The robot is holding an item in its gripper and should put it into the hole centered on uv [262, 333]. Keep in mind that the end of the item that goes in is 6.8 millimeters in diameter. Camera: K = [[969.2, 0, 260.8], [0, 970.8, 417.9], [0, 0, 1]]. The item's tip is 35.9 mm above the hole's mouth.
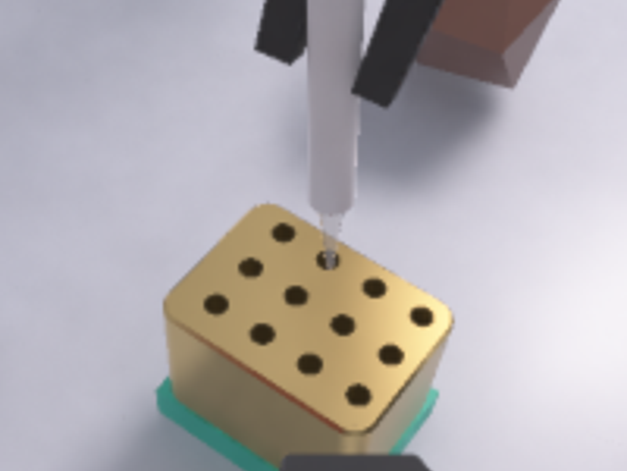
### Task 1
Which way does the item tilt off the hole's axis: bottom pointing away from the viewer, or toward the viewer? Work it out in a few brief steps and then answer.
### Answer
If it were straight, the item would be seen about 37° from end-on
It's seen about 45° from end-on
Its top leans 45 - 37 = 8° away from the viewer, so its bottom points toward the viewer
=> Toward
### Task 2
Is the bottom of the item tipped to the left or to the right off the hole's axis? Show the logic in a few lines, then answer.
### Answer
Bottom at (329, 268)
50 mm back along its center line: (333, 104)
If it were straight, that would be at (351, 126)
The difference has a component of 19.5 px to the left
At about 4.63 px/mm, that's 19.5 / 4.63 = 4.2 mm
Its top leans asin(4.2 / 50) = 5° that way, so its bottom points to the right
=> Right
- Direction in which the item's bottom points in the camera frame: [0.04, 0.59, 0.81]
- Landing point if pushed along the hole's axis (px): (318, 343)
